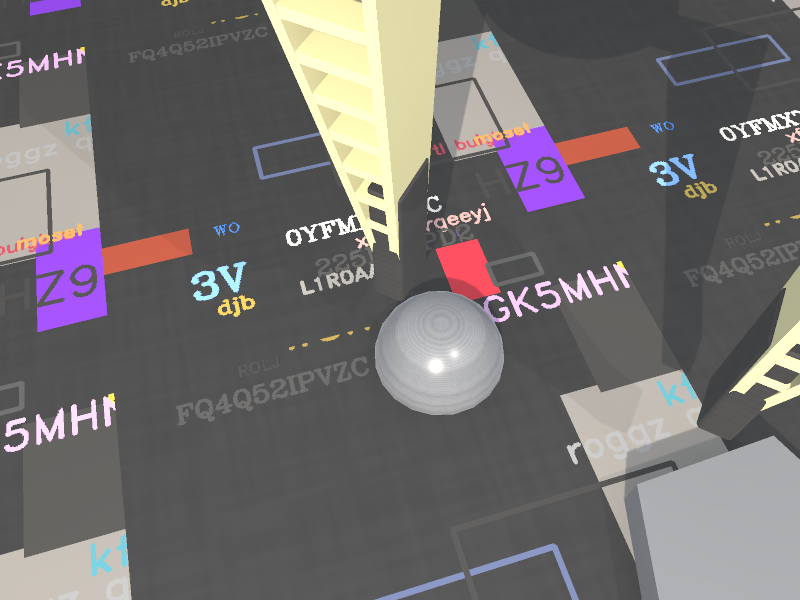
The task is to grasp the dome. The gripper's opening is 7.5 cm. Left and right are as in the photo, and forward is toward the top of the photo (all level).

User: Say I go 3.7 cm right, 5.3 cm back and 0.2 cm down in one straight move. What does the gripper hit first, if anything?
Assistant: Nothing
